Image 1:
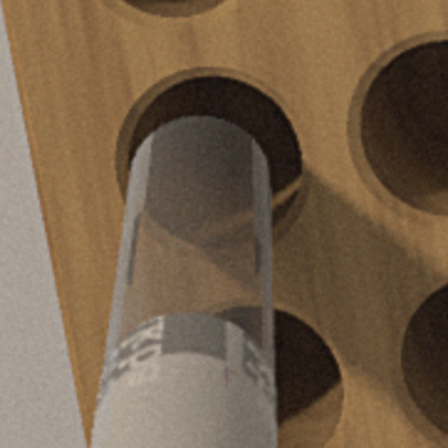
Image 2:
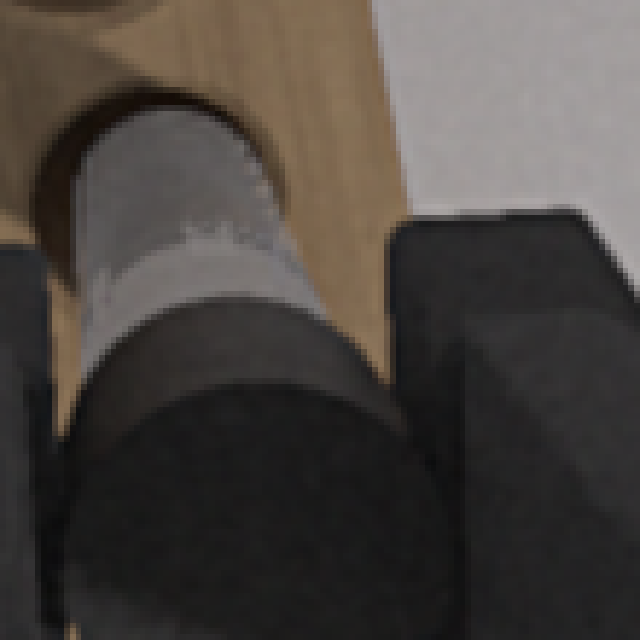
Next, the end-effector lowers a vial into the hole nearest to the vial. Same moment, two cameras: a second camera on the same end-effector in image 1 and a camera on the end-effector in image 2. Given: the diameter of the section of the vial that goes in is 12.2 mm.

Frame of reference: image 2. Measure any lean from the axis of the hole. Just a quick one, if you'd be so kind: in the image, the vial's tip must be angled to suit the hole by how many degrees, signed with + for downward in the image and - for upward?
-9°

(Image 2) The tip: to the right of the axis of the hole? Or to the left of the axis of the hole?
Right

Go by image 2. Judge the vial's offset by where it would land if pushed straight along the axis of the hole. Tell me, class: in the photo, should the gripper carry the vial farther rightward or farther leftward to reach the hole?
It should carry it farther leftward.

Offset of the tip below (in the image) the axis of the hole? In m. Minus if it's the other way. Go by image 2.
-0.0008

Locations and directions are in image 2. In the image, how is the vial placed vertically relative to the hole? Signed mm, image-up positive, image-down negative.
+0.8 mm

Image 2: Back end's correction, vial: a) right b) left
a

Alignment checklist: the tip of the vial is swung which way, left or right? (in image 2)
right
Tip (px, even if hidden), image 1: (200, 176)
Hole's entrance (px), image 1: (212, 165)
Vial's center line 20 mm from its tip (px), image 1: (194, 281)
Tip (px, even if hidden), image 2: (170, 204)
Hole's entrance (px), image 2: (152, 209)
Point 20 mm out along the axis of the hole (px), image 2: (223, 325)
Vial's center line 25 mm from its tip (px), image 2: (189, 288)
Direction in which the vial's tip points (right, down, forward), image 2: [0.01, -0.29, 0.96]
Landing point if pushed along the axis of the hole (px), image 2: (165, 197)
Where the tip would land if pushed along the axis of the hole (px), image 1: (203, 172)
